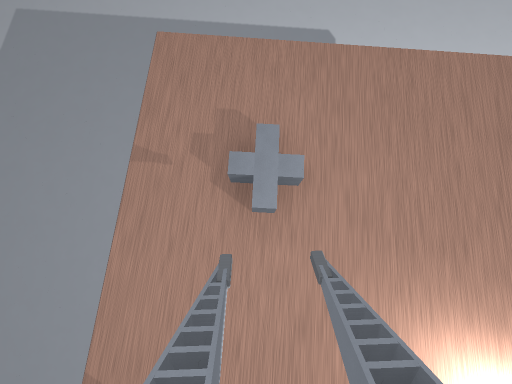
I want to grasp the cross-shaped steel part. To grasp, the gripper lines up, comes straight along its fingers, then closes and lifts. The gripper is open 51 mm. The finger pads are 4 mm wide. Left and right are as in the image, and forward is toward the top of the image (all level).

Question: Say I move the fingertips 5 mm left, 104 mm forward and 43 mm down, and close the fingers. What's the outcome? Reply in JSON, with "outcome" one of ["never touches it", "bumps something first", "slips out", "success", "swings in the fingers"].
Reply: {"outcome": "never touches it"}

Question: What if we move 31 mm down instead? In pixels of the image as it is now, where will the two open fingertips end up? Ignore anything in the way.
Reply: [236, 255] and [301, 252]

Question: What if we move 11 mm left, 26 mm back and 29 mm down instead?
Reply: [220, 292] and [288, 289]

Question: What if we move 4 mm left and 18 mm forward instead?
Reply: [226, 229] and [302, 226]

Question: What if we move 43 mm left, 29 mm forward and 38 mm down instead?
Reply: [185, 218] and [246, 216]

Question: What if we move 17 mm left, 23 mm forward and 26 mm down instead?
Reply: [214, 225] and [278, 222]

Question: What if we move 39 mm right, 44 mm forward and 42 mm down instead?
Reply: [283, 202] and [341, 200]

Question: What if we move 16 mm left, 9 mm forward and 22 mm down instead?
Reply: [214, 244] and [282, 241]

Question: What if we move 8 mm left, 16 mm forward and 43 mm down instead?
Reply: [228, 235] and [288, 233]
